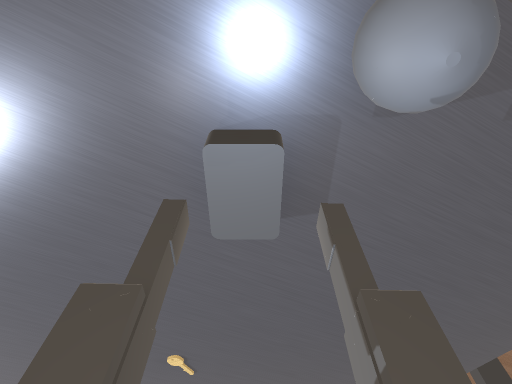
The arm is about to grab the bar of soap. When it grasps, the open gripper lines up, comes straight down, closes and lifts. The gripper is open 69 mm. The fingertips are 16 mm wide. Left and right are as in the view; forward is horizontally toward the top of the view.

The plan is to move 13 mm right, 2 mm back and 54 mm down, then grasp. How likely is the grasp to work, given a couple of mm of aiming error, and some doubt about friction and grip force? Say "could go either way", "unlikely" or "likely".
unlikely

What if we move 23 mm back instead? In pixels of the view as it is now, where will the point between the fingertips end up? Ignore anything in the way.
(253, 244)

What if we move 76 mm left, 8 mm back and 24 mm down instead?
(130, 198)
